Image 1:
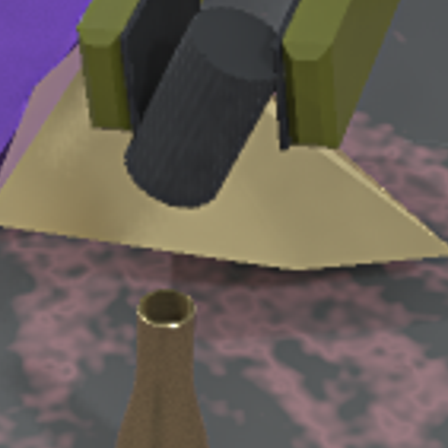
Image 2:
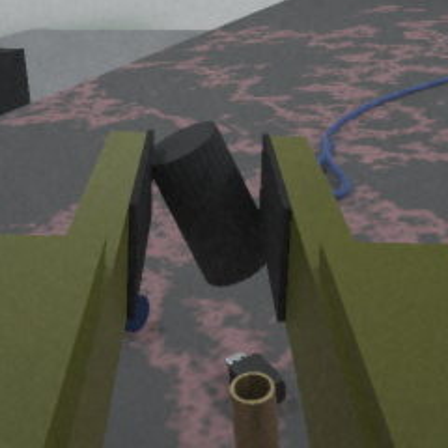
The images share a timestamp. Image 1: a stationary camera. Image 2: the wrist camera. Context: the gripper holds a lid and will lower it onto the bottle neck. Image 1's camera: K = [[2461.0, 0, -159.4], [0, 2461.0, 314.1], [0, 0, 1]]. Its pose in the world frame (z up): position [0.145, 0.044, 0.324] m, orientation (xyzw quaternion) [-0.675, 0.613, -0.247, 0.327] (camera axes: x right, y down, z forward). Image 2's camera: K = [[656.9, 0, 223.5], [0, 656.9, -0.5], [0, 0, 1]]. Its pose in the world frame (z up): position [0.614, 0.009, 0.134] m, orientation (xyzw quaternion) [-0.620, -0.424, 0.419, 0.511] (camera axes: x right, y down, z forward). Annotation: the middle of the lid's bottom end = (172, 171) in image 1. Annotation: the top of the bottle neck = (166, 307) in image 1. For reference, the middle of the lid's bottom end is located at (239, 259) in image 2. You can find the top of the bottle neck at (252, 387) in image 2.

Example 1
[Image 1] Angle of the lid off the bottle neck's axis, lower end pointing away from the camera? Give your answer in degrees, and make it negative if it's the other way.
4

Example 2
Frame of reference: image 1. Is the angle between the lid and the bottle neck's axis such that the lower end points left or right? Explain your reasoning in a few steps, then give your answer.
Lower end at (172, 171)
30 mm back along its center line: (238, 46)
If it were straight, that would be at (176, 28)
The difference has a component of 62.7 px right
At about 6.16 px/mm, that's 62.7 / 6.16 = 10.2 mm
Its rear end leans asin(10.2 / 30) = 20° that way, so its lower end points left
Answer: Left
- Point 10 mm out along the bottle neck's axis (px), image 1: (167, 265)
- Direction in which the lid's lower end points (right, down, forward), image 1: [-0.27, 0.64, 0.72]
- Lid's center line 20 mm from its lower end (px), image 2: (201, 183)
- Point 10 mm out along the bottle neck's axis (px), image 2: (248, 347)
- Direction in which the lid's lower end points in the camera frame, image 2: [0.42, 0.89, 0.15]
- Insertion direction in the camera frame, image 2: [0.09, 0.99, 0.13]
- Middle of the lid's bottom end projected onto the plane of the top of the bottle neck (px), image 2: (250, 387)
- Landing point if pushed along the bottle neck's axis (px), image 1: (168, 307)

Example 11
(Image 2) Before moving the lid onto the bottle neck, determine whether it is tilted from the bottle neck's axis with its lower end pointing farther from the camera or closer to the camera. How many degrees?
2° farther
